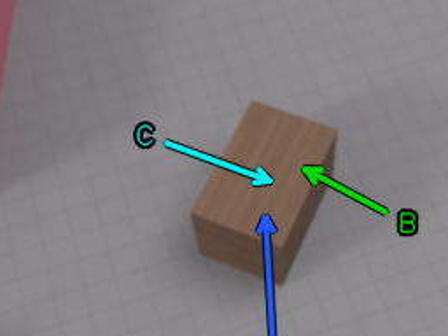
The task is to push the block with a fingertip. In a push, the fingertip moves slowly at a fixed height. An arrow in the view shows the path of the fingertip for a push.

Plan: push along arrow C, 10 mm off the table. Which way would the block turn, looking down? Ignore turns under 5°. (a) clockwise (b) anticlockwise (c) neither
a

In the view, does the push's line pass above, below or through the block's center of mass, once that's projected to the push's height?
Above it

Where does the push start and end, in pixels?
From [166, 143] to [269, 180]
